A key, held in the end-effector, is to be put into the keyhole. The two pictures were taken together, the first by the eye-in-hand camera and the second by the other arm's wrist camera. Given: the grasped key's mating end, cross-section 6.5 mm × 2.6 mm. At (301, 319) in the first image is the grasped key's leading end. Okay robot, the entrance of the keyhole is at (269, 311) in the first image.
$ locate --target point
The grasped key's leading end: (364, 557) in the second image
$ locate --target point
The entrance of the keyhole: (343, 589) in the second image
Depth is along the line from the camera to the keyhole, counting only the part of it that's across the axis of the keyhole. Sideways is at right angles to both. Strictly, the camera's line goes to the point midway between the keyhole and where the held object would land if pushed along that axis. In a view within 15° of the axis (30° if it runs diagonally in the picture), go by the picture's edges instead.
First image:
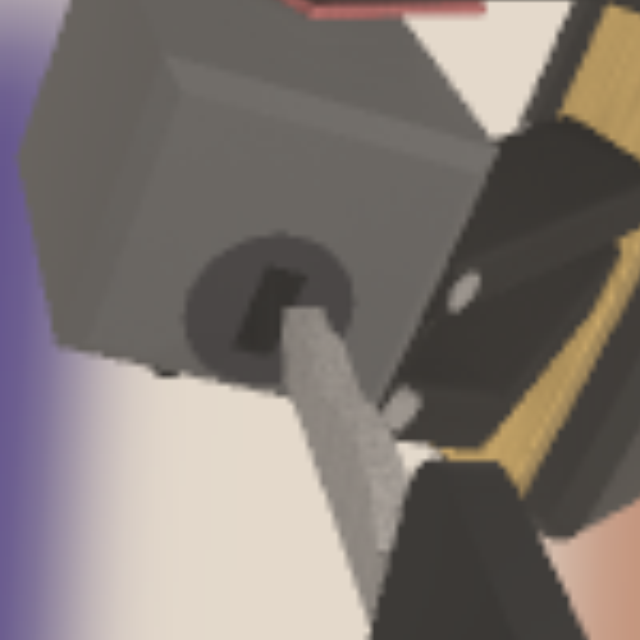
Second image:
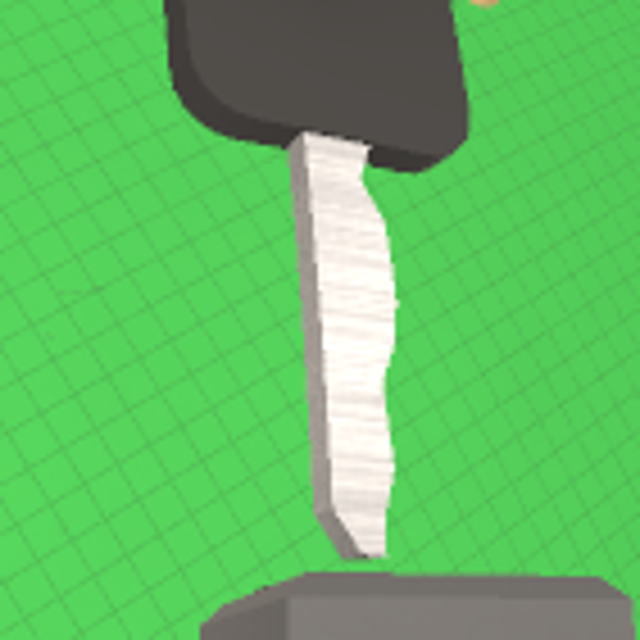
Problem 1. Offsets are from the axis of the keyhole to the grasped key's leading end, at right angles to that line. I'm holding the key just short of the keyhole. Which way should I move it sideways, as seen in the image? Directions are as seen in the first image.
Left.
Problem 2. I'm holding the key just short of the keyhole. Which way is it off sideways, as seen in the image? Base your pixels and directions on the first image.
Right.
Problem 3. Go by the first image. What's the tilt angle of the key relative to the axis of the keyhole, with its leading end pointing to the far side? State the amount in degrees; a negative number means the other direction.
1
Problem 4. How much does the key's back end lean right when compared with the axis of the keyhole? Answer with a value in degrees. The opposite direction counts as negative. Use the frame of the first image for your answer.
-1
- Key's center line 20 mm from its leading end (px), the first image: (366, 489)
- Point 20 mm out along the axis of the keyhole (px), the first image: (334, 479)
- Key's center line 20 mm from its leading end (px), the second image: (347, 279)
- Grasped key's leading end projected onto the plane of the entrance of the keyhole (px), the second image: (365, 587)
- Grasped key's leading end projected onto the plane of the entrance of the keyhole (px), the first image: (295, 304)
